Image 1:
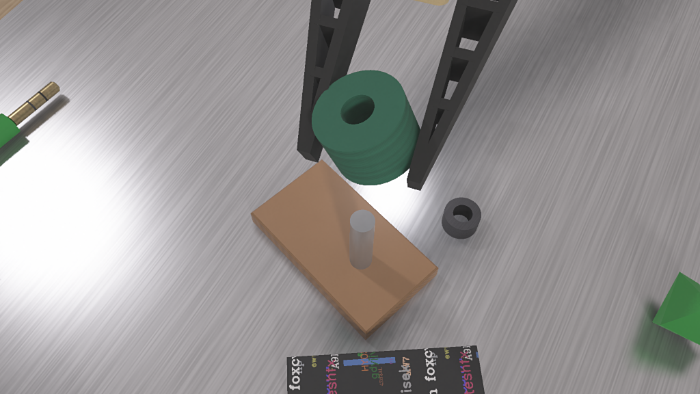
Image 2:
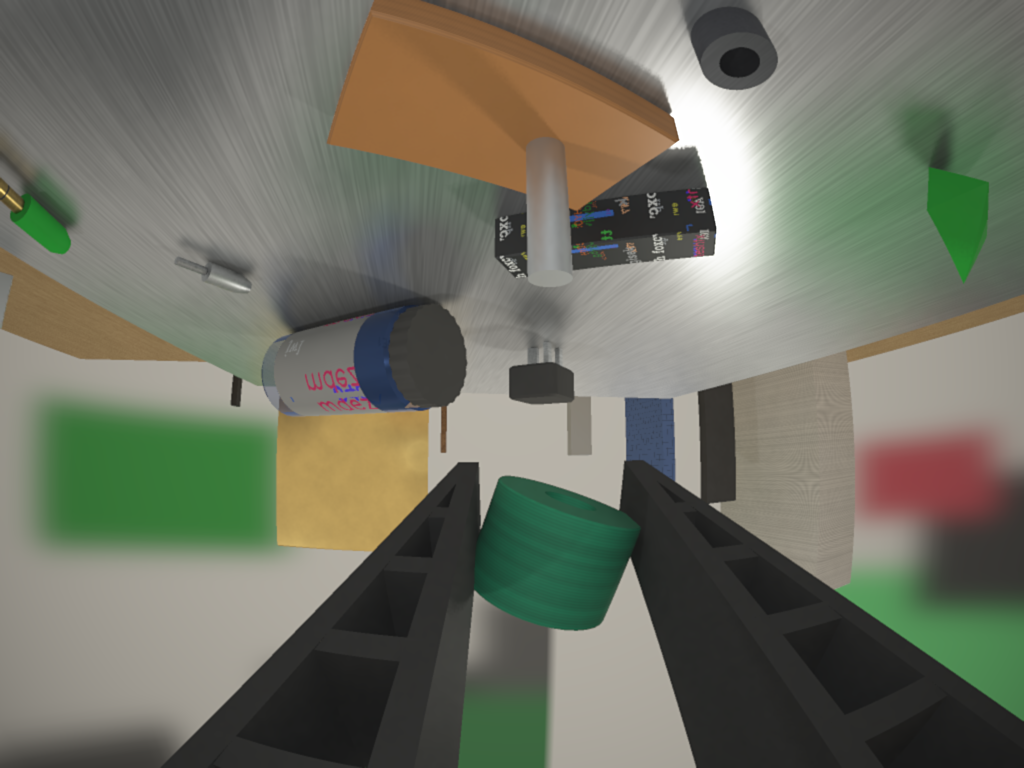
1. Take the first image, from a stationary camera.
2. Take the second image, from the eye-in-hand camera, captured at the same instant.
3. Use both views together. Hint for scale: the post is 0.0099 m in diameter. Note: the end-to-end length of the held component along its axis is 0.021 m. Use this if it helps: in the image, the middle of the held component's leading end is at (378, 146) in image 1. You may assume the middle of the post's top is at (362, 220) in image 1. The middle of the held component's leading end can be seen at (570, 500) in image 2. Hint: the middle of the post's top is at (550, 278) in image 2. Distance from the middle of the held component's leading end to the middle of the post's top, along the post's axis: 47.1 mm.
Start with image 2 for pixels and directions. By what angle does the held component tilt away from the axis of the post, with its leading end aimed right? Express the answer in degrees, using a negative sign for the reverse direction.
20

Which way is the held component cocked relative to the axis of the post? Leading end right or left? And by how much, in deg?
20° right

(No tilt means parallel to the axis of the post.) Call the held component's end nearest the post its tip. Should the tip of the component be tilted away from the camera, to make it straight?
Yes

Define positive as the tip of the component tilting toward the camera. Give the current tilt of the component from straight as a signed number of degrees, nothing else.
4

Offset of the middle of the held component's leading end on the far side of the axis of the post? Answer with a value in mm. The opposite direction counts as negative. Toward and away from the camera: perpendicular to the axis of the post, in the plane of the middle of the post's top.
-3.4

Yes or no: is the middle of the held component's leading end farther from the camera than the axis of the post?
No

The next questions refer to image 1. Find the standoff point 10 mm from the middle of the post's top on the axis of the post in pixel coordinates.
(363, 208)

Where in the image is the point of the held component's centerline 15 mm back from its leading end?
(363, 120)

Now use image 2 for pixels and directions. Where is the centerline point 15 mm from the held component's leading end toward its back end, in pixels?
(545, 569)

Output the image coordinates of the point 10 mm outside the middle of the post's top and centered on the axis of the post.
(551, 322)

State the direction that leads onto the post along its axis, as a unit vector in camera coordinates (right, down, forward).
[0.00, -0.99, 0.16]

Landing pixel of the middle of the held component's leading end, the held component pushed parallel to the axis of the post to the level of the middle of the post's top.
(566, 272)

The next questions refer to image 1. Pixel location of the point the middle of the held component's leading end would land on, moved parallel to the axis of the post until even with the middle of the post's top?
(372, 214)
